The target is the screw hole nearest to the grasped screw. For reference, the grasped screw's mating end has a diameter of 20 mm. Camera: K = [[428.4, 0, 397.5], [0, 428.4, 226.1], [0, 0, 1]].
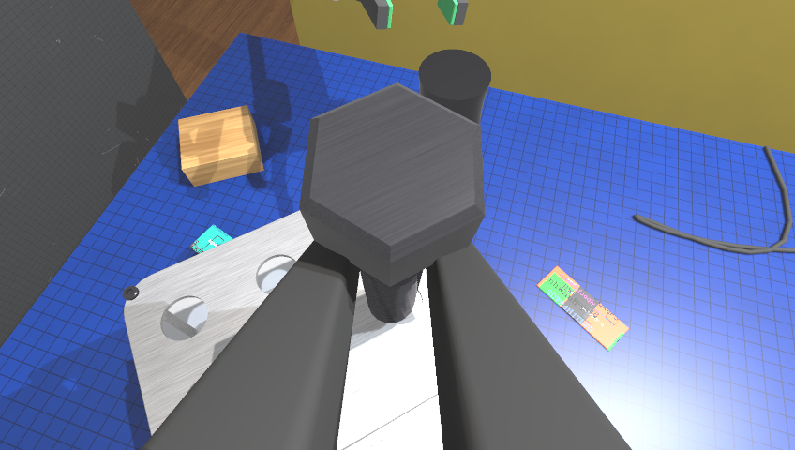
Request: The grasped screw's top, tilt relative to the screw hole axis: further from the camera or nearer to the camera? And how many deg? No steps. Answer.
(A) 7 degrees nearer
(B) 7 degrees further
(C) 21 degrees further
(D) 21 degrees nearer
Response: A

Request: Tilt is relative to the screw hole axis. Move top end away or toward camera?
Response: away

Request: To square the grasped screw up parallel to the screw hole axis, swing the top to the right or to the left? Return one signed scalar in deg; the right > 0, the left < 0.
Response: -1

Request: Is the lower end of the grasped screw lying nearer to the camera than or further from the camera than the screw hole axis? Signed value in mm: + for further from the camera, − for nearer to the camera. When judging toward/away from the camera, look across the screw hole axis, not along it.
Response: -2.9
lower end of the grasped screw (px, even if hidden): x=390, y=300
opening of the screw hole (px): x=400, y=302
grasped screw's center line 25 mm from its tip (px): x=391, y=285
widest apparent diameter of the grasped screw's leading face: 43 px
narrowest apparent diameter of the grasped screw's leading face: 42 px
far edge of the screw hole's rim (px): x=399, y=281
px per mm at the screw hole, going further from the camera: 2.1
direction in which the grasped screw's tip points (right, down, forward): [-0.02, 0.37, 0.93]
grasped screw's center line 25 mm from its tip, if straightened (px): x=389, y=277
